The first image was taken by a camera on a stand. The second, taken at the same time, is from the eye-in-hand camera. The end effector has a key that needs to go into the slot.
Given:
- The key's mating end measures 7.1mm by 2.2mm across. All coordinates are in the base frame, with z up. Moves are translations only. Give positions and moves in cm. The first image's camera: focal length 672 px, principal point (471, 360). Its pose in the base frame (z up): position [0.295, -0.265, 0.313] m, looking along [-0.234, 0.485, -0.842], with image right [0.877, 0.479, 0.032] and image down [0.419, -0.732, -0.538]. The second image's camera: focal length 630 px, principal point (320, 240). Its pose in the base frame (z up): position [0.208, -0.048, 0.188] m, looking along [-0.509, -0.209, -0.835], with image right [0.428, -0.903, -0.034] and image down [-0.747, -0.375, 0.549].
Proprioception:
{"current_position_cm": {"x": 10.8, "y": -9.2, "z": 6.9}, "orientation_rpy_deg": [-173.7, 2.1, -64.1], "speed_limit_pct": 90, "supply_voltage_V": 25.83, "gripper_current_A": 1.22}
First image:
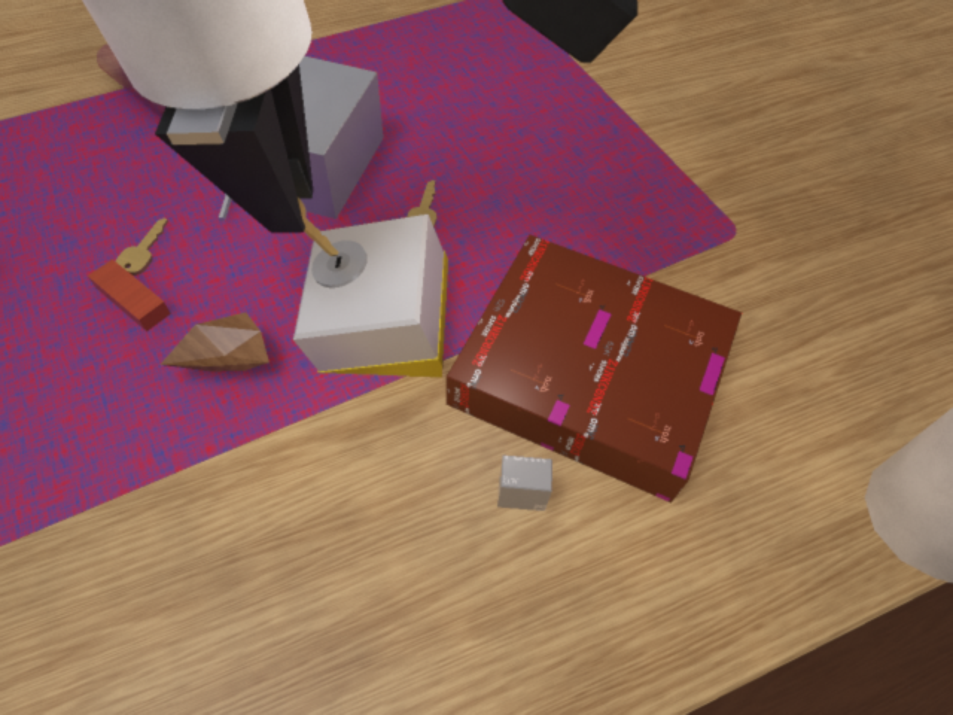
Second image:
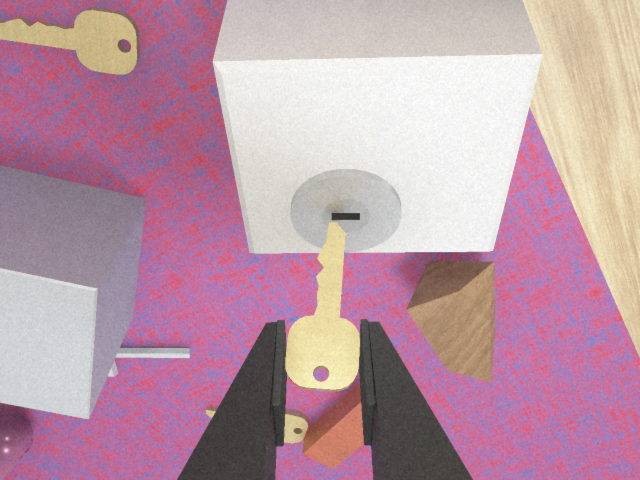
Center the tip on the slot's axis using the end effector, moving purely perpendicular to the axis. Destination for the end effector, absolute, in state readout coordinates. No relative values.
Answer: {"x": 11.0, "y": -9.5, "z": 6.9}
